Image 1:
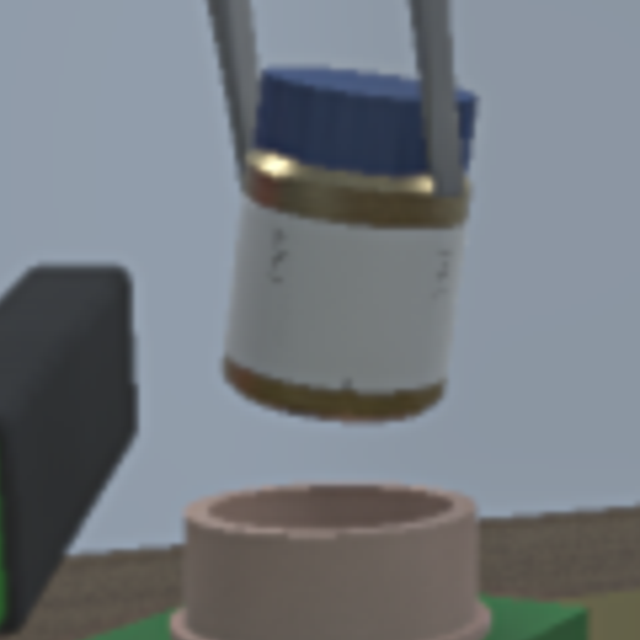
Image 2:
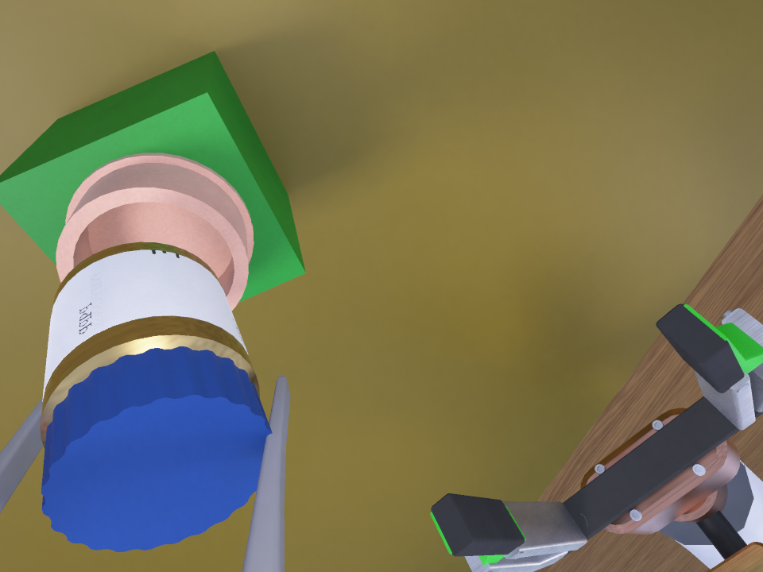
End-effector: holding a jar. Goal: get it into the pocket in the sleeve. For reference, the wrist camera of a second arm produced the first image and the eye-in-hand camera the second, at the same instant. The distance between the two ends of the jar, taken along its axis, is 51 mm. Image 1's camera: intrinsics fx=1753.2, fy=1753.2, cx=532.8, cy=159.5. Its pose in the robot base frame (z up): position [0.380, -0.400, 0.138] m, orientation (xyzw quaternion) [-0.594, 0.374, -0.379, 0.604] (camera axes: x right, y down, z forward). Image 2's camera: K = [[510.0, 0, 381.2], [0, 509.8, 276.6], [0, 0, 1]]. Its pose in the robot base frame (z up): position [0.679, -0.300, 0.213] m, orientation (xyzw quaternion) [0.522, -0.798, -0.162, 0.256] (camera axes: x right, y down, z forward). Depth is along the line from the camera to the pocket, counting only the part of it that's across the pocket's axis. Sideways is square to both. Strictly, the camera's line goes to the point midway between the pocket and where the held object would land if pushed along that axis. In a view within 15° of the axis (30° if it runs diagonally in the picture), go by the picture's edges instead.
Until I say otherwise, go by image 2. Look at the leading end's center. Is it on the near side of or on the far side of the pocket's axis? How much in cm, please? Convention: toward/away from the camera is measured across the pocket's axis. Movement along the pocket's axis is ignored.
Near side, 0.05 cm

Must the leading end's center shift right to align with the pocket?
Yes

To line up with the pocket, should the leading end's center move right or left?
Right

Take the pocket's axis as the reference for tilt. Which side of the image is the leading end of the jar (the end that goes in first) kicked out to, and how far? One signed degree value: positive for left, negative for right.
11°

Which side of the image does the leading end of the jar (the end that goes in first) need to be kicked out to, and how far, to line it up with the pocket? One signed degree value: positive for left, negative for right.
-11°

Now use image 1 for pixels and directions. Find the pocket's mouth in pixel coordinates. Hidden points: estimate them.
(331, 506)

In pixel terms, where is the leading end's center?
(332, 392)

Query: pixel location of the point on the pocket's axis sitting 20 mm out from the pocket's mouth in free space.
(331, 382)

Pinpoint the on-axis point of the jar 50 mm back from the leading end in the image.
(370, 87)

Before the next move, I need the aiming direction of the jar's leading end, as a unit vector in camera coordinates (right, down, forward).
[-0.14, 0.98, 0.14]

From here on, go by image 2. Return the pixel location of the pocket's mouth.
(157, 270)

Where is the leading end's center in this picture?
(143, 307)

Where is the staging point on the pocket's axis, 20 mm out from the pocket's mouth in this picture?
(147, 314)

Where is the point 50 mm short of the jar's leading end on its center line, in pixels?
(168, 474)

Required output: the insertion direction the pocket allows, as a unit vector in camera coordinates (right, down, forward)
[-0.24, -0.53, 0.82]

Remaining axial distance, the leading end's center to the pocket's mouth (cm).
1.82 cm

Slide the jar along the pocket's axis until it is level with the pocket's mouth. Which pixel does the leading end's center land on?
(153, 267)

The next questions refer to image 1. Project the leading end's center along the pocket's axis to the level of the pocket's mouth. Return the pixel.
(332, 505)

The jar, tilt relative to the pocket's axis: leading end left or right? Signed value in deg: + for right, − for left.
-7

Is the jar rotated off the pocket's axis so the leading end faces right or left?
Left
